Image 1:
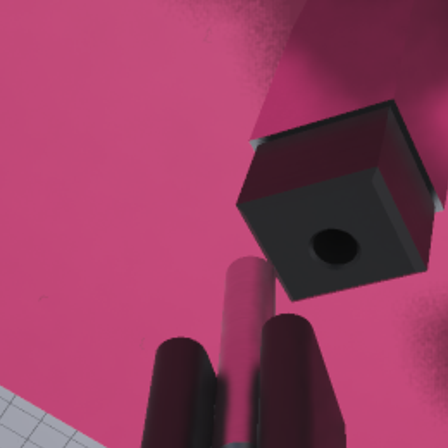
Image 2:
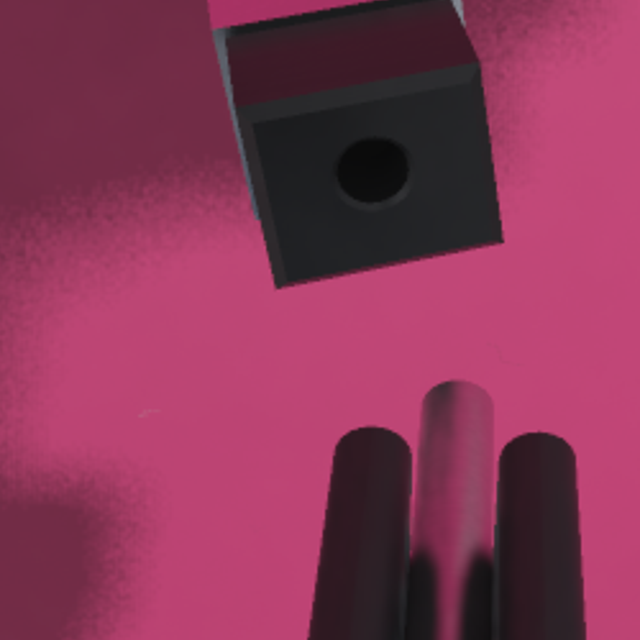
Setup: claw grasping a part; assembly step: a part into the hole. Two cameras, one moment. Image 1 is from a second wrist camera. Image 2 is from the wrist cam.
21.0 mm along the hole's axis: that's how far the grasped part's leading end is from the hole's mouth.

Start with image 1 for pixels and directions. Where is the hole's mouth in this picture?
(334, 249)

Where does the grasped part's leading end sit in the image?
(251, 273)

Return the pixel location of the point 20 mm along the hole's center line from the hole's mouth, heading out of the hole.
(313, 337)

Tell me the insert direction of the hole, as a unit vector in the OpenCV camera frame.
[0.15, -0.59, 0.79]

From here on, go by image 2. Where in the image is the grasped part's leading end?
(457, 404)

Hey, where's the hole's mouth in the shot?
(373, 174)

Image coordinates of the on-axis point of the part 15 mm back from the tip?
(453, 511)

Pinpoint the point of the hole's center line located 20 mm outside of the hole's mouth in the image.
(403, 278)

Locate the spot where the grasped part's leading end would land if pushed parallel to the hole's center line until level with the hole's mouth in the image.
(422, 286)

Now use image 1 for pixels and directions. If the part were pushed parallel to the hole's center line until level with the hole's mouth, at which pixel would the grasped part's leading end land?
(280, 183)

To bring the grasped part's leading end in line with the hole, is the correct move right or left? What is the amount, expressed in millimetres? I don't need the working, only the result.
10.8 mm right

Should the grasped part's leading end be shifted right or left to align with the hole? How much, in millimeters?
10.8 mm right

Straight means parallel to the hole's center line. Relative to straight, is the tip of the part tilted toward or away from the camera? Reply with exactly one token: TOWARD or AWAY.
AWAY

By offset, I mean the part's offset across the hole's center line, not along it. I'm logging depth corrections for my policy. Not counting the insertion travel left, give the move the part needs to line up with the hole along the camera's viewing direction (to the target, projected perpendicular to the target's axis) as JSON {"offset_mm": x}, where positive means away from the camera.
{"offset_mm": 9.6}

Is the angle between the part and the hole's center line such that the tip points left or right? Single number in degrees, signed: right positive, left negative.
-9

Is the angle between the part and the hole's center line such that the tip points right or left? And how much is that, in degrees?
9 degrees left
